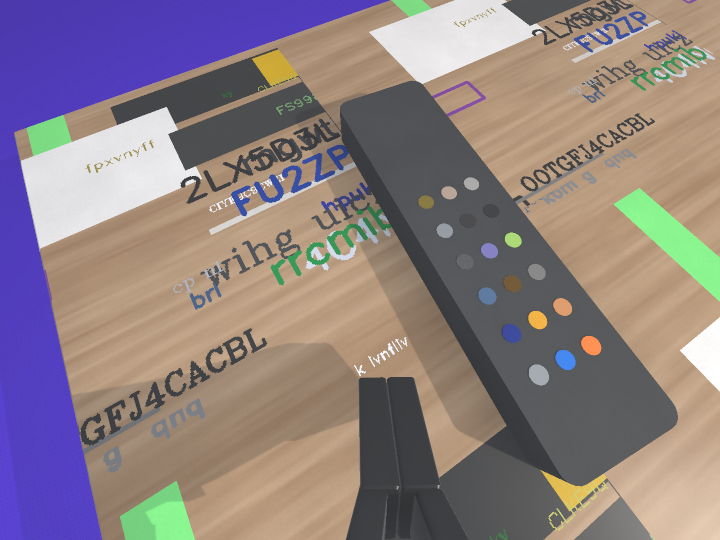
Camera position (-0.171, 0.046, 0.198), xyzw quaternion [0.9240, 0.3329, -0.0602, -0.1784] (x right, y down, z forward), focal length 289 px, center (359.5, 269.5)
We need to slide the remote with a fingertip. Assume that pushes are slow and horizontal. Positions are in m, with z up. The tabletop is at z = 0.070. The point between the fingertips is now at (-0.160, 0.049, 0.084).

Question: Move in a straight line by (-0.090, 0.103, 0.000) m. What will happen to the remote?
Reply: It slides, and turns clockwise by about 10° (seen from above).
